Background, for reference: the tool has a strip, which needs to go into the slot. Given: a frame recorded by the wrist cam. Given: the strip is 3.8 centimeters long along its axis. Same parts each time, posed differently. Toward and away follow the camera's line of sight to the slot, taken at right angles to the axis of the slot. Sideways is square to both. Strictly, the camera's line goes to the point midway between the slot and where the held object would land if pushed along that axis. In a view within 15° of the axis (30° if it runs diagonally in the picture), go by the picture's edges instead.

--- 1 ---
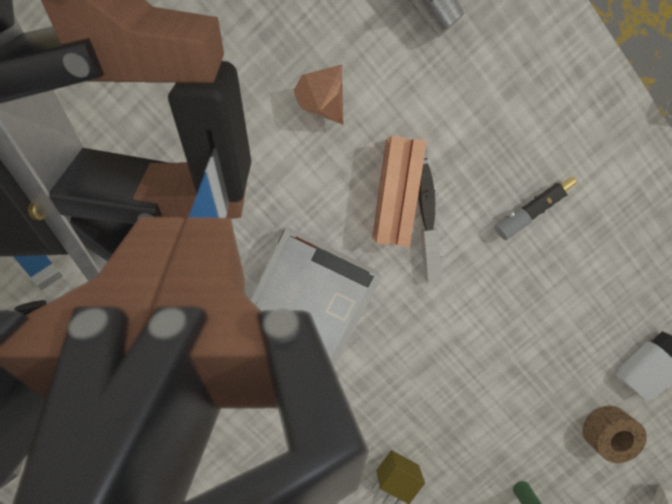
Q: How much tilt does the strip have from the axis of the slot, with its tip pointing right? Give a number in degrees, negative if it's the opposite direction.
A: 0
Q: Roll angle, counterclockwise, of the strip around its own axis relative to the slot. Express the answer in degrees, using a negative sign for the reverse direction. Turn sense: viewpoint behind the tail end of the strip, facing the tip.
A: 0
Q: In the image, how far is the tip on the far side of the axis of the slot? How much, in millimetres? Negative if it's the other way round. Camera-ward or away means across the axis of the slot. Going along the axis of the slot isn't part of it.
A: 3.0

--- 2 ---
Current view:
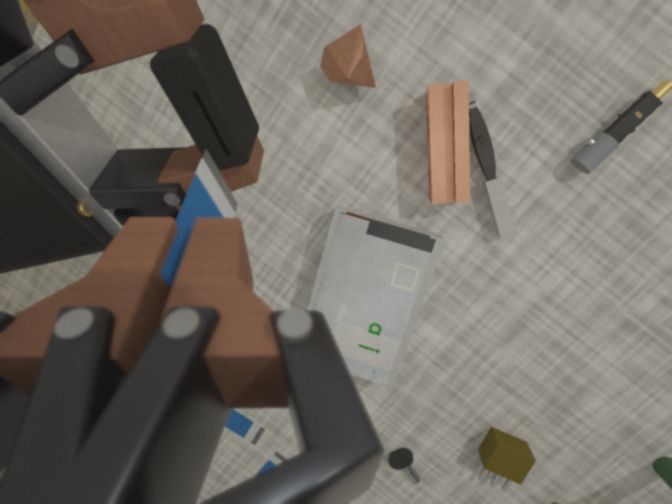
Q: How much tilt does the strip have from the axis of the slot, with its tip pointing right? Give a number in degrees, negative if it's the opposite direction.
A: -2
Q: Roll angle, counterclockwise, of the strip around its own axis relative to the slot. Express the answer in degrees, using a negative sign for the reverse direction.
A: 0
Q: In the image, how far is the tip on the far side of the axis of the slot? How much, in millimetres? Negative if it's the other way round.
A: 6.9

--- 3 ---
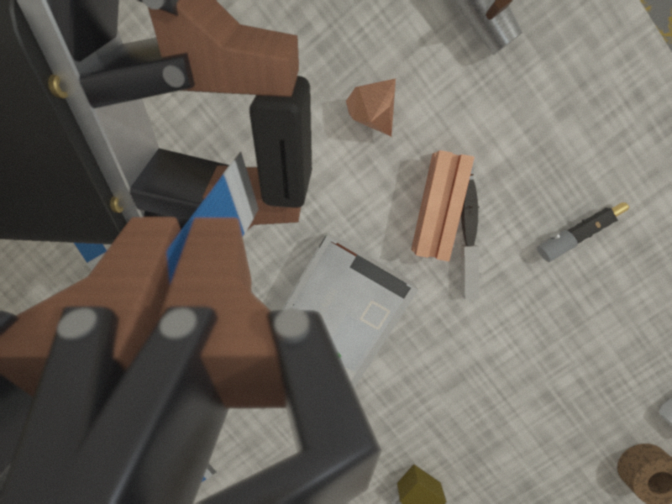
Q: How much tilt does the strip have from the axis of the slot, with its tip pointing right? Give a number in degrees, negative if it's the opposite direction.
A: 6
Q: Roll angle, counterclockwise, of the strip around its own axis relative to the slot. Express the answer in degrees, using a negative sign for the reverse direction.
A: 7
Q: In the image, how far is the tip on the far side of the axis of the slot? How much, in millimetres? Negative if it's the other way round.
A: 3.4

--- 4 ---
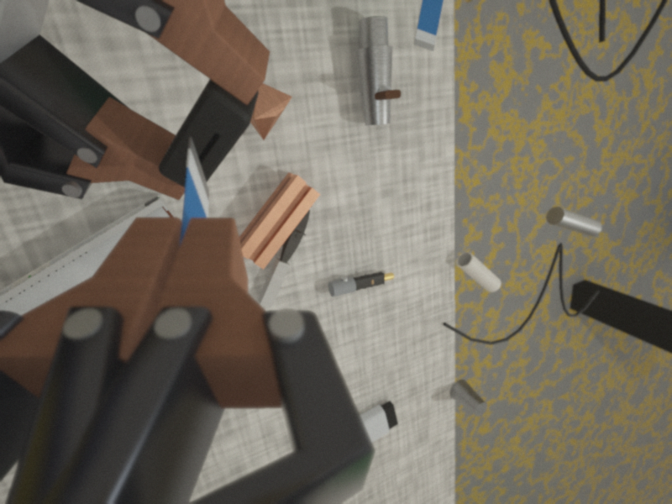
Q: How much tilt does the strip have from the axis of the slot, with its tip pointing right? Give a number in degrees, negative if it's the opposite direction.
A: -12
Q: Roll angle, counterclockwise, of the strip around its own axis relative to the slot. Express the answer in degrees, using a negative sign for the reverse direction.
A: 40
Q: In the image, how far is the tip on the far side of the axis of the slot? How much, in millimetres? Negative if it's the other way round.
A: -3.3

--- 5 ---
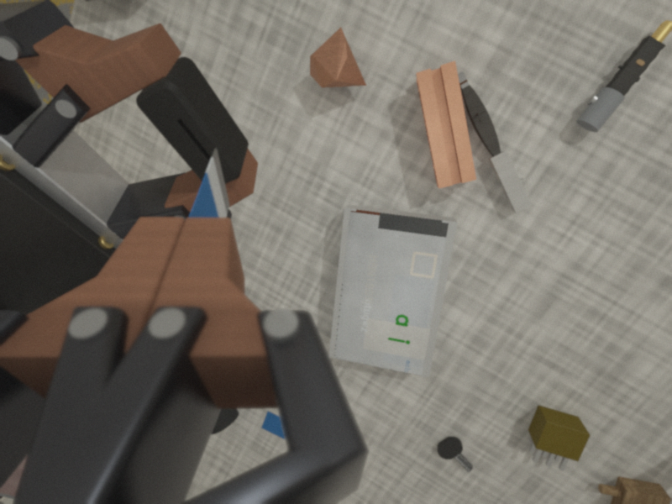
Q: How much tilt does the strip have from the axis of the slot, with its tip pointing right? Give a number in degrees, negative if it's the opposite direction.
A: 0
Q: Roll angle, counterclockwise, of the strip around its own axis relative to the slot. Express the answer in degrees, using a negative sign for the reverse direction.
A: -26

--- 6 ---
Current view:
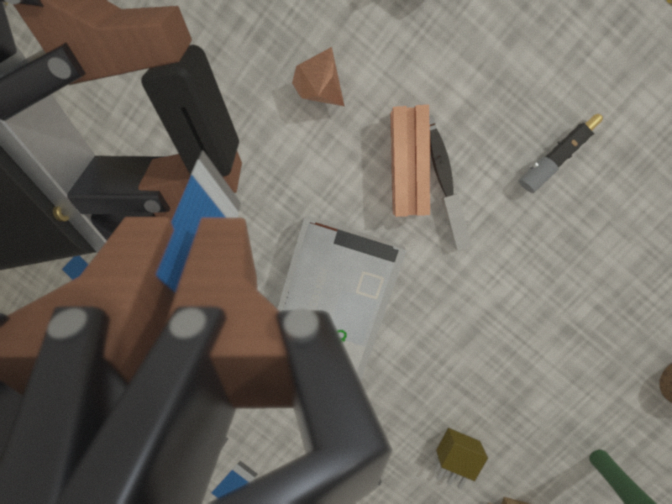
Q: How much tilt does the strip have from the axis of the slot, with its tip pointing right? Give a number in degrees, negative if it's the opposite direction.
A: 0
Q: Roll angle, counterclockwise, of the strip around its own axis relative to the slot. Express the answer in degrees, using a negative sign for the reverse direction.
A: 11

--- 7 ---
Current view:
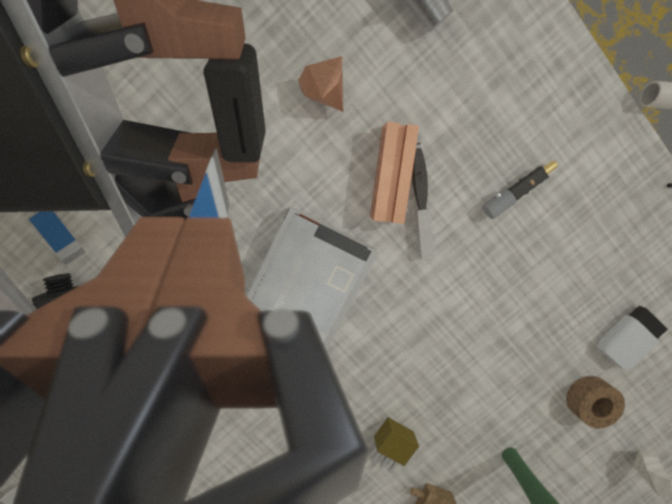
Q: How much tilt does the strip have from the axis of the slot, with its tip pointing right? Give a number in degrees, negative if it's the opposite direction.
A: 0
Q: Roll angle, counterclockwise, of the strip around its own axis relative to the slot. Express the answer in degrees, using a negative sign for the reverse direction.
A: 0
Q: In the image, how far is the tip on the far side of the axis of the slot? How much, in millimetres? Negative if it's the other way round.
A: 0.0

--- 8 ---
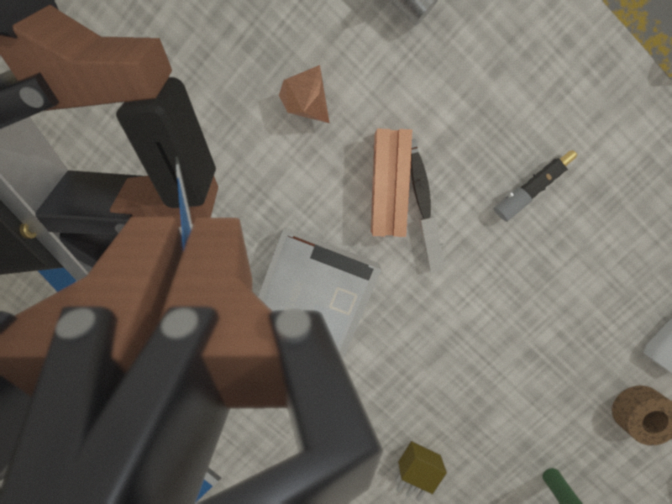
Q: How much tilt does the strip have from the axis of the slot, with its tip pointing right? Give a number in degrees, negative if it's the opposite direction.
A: -13
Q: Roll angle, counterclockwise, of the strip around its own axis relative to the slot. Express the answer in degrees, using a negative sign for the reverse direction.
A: -11
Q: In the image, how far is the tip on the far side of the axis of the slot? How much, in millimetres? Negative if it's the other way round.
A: -3.2
